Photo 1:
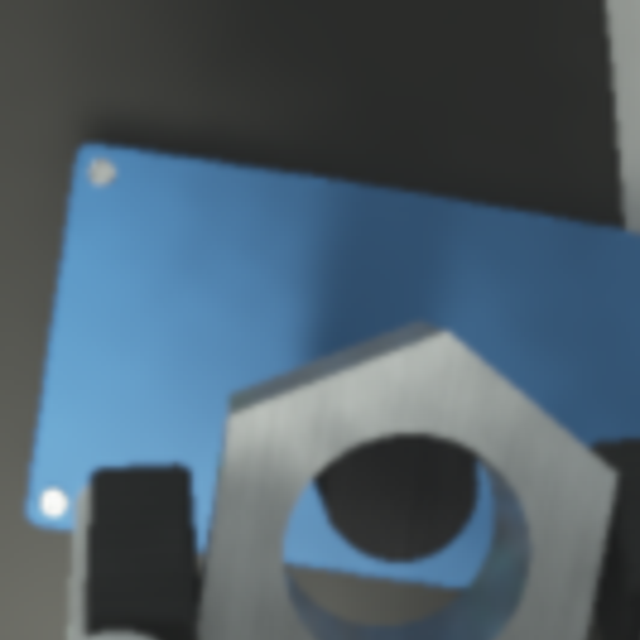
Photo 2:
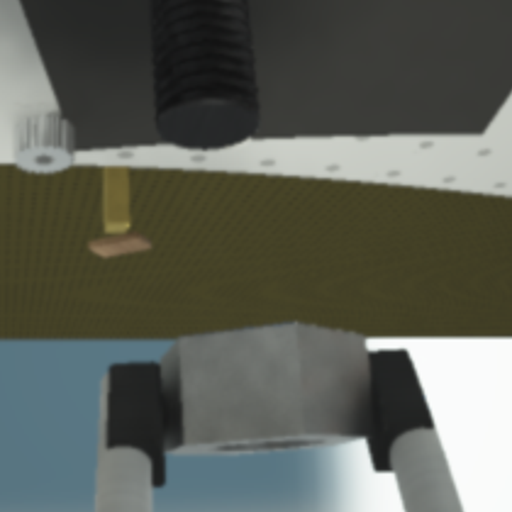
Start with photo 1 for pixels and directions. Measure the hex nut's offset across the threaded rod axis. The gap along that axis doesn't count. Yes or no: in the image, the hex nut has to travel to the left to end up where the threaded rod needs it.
No
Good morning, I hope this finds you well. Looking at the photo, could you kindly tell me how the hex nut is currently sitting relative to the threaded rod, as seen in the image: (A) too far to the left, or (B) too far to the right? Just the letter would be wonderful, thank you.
A
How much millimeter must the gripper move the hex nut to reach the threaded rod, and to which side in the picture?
7.8 mm to the right
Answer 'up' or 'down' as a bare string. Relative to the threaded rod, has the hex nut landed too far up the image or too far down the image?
up
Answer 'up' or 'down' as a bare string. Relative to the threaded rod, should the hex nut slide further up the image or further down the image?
down
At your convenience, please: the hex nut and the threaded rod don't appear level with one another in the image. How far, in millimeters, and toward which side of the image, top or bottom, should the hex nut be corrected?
Toward the bottom, 4.1 mm
